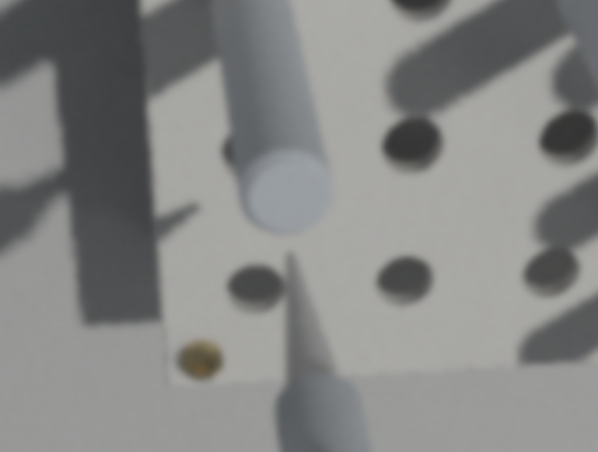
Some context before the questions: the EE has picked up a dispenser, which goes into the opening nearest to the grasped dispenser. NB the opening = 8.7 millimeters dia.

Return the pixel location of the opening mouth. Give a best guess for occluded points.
(252, 153)
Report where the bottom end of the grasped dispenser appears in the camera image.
(290, 255)
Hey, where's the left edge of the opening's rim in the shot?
(221, 158)
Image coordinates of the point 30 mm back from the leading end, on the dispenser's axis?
(317, 403)
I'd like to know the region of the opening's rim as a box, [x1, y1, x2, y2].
[220, 124, 284, 181]
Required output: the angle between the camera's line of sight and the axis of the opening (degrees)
30°
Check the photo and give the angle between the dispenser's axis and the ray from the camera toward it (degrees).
33°
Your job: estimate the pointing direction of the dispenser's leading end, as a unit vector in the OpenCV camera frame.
[-0.11, -0.69, 0.72]
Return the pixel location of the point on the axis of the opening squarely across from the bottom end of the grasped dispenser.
(268, 249)
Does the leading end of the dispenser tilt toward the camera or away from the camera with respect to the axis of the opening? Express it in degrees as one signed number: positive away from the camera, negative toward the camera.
0
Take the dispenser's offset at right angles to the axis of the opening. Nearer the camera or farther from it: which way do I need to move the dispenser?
Nearer the camera.
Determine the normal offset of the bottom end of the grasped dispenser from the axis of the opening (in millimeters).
3 mm
